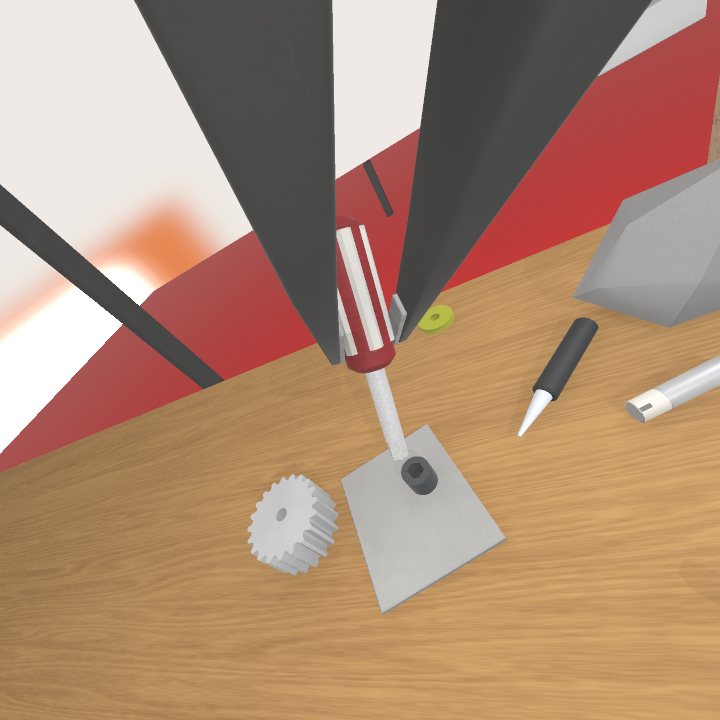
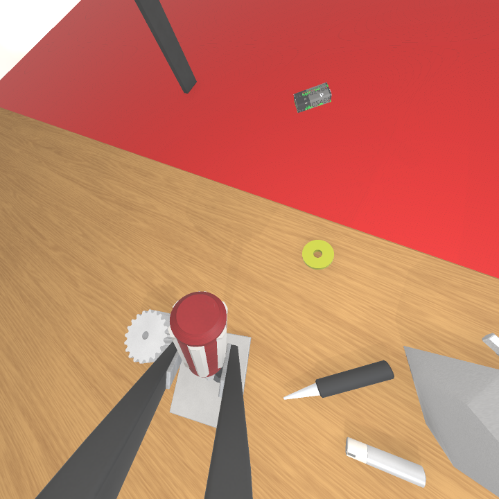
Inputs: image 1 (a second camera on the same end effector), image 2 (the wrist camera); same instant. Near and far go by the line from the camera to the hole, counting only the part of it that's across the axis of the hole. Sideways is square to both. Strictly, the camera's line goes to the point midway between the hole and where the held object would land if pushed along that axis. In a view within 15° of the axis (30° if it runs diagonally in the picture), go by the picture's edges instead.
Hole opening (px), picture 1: (415, 470)
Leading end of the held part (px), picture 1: (399, 456)
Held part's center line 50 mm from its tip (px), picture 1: (372, 362)
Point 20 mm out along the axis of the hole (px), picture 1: (399, 451)
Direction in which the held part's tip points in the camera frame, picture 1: [0.29, 0.93, 0.24]
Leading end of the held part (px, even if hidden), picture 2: (209, 374)
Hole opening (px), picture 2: (219, 371)
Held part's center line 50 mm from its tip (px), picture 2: (206, 356)
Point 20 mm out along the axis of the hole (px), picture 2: (209, 374)
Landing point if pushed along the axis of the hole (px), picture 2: (218, 371)
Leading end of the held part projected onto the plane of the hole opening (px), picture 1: (413, 472)
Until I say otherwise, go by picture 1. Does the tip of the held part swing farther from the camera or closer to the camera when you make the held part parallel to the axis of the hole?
Farther
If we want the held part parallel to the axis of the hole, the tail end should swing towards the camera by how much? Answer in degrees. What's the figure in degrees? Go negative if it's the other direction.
19
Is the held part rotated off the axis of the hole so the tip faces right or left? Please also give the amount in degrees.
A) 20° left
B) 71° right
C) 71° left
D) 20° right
A
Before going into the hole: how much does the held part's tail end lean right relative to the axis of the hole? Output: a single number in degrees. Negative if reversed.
20
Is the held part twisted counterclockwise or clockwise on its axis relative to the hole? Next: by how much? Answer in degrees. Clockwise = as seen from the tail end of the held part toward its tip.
Counterclockwise, 4°
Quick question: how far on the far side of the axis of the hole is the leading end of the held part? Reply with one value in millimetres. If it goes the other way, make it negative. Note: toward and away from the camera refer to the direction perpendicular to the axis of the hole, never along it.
-0.1
